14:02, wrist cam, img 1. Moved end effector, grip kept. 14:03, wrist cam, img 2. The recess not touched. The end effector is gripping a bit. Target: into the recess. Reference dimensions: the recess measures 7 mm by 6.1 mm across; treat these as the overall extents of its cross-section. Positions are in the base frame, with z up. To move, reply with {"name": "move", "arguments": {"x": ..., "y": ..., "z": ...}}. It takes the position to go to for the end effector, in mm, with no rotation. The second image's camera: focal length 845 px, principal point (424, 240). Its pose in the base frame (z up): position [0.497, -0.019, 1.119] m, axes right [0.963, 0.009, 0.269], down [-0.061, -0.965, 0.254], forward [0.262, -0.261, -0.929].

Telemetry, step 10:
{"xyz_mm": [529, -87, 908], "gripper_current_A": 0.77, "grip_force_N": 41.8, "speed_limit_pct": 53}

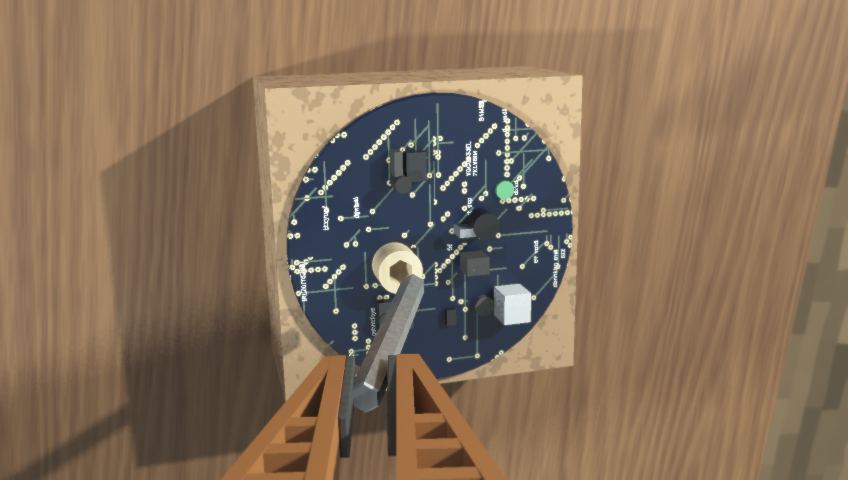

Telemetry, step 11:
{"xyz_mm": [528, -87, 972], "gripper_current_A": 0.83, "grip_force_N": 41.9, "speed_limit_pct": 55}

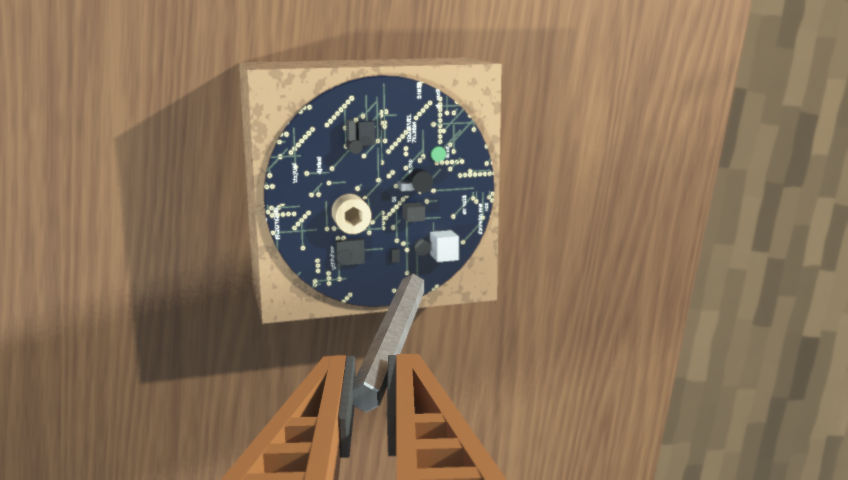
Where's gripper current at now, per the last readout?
0.83 A

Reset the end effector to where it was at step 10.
{"name": "move", "arguments": {"x": 529, "y": -87, "z": 908}}

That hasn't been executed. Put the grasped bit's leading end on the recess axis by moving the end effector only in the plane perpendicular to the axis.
{"name": "move", "arguments": {"x": 528, "y": -88, "z": 972}}
